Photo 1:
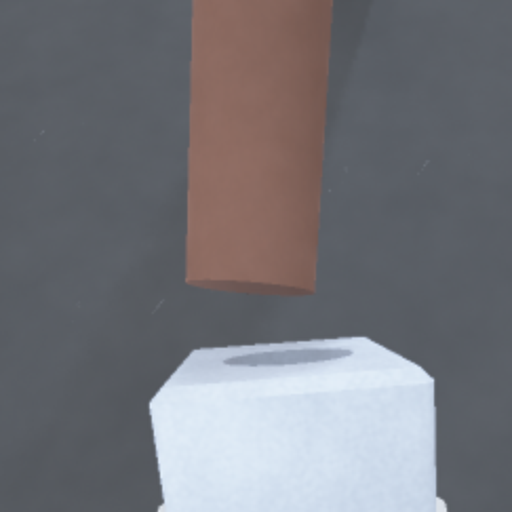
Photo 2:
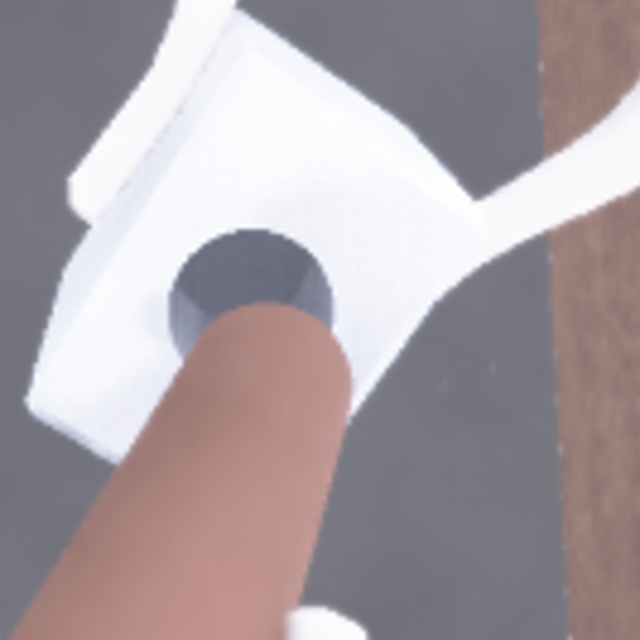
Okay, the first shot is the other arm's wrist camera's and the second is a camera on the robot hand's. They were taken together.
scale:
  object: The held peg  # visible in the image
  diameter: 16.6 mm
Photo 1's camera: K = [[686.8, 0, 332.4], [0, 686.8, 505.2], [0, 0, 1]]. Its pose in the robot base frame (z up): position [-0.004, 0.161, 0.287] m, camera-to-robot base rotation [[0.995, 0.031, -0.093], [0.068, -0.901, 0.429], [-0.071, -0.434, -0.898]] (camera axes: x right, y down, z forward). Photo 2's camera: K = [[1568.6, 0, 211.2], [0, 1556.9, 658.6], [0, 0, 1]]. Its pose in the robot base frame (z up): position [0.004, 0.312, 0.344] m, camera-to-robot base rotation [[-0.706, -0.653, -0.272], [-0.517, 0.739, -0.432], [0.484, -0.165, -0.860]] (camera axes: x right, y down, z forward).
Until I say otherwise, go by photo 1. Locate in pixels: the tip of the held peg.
(251, 288)
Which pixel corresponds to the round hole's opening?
(288, 356)
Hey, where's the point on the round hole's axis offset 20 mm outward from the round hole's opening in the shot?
(274, 187)
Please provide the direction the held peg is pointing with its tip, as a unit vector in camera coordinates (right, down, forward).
[-0.07, 0.98, 0.21]
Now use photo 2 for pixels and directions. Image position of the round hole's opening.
(250, 313)
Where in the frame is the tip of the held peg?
(268, 387)
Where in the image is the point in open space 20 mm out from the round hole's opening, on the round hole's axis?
(260, 369)
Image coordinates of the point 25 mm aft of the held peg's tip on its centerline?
(230, 475)
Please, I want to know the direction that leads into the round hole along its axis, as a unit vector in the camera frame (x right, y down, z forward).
[-0.02, -0.45, 0.89]
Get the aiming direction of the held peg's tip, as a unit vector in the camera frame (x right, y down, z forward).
[0.16, -0.45, 0.88]
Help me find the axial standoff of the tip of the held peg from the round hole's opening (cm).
0.87
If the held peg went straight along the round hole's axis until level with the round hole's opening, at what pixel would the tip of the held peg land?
(263, 362)
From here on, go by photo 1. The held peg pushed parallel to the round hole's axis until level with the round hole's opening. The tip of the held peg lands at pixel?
(257, 356)
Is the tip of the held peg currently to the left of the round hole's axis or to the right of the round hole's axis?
left
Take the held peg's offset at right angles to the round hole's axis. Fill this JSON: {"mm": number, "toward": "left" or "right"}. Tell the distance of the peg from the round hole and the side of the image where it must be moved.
{"mm": 4.0, "toward": "right"}
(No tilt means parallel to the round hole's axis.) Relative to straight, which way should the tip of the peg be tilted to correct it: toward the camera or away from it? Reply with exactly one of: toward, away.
away
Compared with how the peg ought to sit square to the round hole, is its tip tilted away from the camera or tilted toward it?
Toward it
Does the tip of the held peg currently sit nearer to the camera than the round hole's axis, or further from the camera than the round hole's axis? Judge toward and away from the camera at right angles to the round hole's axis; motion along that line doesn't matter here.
further
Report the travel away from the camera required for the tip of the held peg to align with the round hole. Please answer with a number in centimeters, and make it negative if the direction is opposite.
-0.34
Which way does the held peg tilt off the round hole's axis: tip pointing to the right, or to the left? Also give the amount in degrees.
8° left
